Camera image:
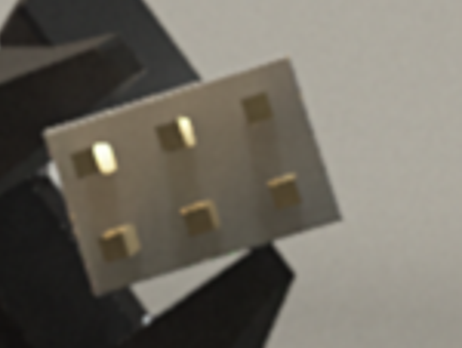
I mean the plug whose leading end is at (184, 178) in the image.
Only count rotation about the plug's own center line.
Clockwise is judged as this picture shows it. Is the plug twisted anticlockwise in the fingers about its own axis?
no
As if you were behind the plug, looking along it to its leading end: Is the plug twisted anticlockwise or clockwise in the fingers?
anticlockwise
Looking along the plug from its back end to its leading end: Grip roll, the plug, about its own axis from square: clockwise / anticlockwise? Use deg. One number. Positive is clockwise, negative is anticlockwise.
-18
